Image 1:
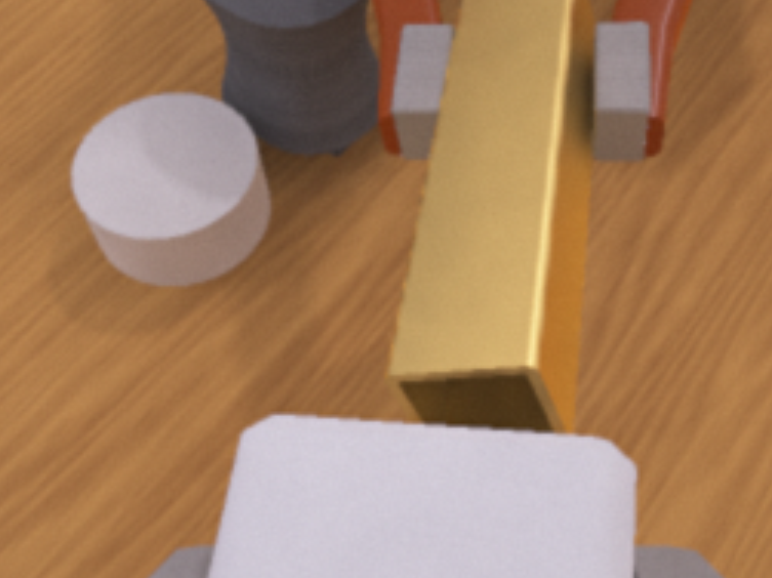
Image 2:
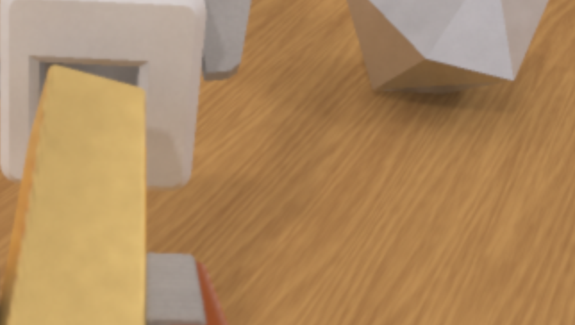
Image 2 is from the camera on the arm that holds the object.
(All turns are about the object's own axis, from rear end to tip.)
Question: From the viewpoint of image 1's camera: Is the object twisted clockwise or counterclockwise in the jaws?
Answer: Counterclockwise
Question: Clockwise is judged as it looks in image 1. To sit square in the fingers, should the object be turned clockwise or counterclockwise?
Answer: Clockwise
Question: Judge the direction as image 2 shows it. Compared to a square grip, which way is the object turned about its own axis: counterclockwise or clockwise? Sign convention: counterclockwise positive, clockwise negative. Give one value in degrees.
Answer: -13
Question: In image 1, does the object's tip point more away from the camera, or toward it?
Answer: Toward
